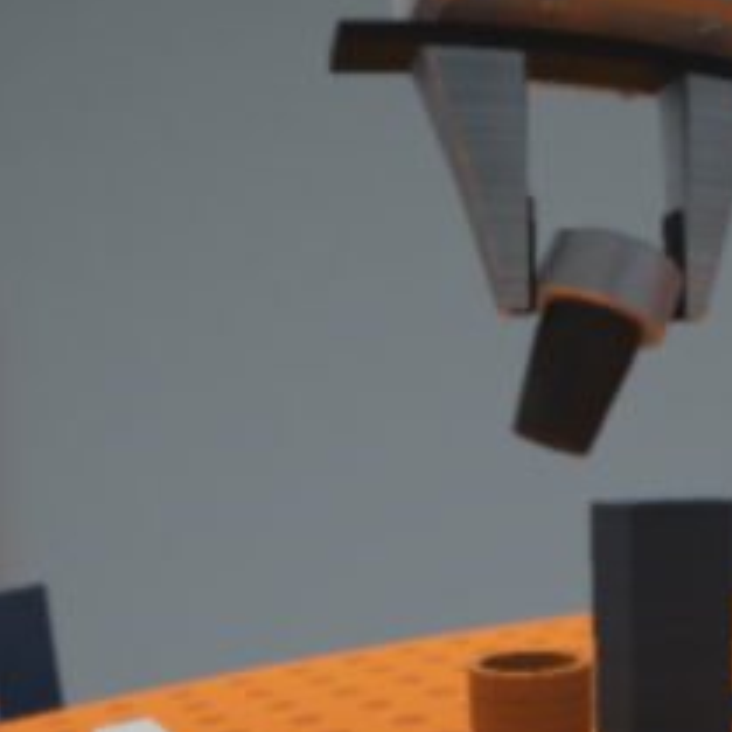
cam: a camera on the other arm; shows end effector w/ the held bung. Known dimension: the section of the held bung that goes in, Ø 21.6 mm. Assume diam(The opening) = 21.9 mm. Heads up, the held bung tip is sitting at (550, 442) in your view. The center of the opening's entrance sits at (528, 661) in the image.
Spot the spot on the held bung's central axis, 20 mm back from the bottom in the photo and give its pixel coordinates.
(580, 356)
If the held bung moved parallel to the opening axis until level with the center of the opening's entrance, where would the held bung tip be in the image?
(557, 660)
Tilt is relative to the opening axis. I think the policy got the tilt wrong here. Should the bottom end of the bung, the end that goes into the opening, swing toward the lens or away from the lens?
away
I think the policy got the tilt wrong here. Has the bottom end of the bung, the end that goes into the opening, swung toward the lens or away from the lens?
toward
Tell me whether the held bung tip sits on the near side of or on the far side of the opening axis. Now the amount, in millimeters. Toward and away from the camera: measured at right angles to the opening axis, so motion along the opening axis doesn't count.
Hard to tell from this view: probably between 8.0 mm to the near side and 8.0 mm to the far side. A closer look or another angle would help.
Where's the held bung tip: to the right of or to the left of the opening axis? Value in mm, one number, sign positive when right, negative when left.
6.2
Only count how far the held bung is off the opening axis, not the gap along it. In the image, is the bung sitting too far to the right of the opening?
Yes
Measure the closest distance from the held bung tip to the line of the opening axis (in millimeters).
6.3
